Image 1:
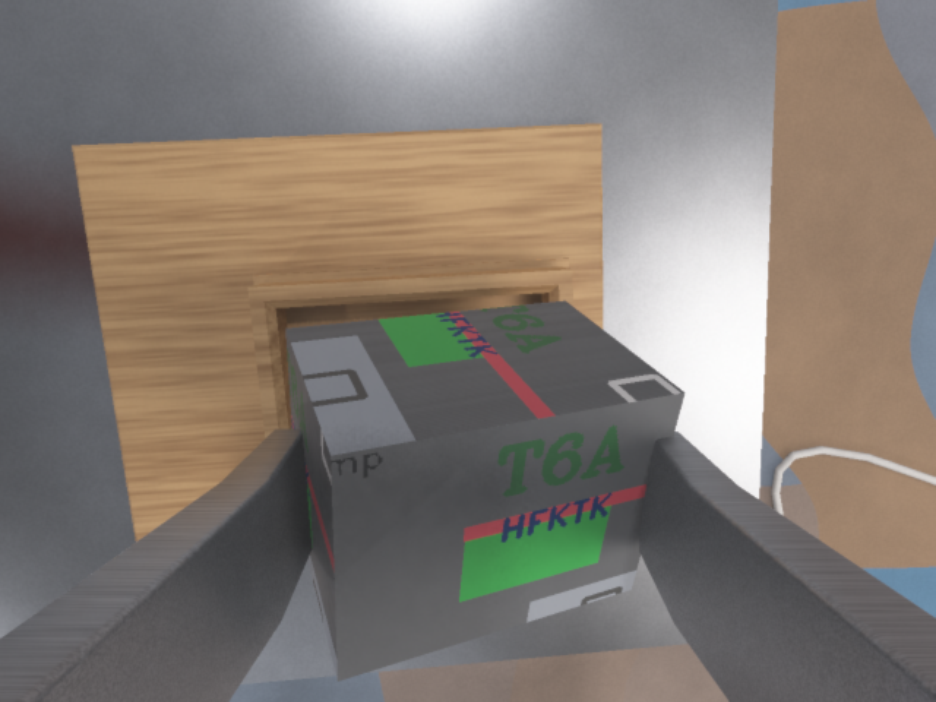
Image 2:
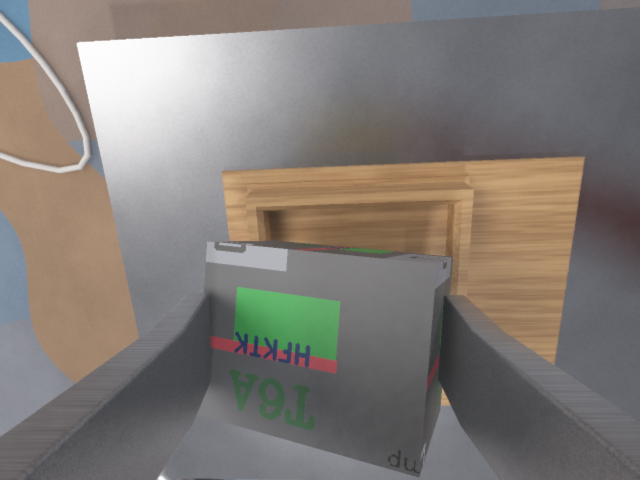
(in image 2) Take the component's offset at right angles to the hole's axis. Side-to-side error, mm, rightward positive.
-2.8 mm

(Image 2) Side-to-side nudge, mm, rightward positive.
2.8 mm

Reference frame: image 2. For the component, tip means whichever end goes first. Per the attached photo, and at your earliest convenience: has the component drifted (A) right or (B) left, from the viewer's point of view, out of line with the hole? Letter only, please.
B

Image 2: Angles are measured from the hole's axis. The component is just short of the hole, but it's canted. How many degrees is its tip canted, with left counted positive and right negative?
-18°

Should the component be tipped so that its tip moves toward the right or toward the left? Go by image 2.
Its tip should move toward the left.

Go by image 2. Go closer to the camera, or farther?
Closer.

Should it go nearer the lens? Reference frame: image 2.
Yes

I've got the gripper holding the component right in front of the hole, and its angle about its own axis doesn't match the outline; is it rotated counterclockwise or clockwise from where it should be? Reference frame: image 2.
It's rotated 3° clockwise from where it should be.

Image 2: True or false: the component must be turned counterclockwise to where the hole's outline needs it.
True

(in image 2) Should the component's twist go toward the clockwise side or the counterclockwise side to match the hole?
counterclockwise

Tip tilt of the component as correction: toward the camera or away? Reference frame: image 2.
As correction, the tip should be tilted 20° toward the camera.

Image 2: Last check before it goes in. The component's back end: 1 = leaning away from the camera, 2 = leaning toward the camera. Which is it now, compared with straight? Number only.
2

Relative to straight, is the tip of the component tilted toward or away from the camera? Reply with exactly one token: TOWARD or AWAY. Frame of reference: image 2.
AWAY
